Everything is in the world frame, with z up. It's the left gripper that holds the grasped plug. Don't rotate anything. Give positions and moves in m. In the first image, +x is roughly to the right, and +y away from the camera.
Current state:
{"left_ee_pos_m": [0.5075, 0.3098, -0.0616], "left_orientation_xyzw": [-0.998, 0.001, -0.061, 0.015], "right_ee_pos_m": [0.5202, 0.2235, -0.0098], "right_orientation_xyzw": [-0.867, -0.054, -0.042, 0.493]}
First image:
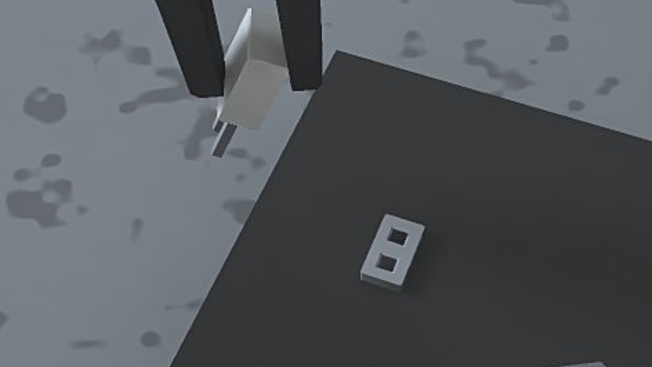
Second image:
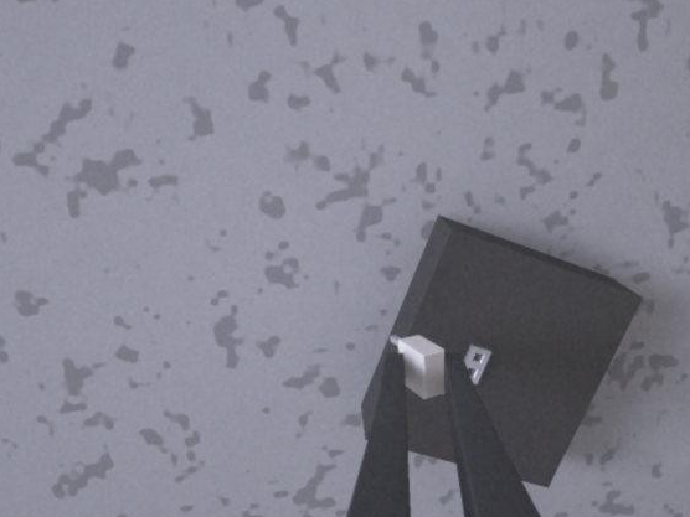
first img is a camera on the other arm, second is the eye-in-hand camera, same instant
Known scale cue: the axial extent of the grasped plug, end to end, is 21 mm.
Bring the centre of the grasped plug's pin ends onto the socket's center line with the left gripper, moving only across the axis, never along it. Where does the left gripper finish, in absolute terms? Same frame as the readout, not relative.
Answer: [0.5336, 0.2974, -0.0616]
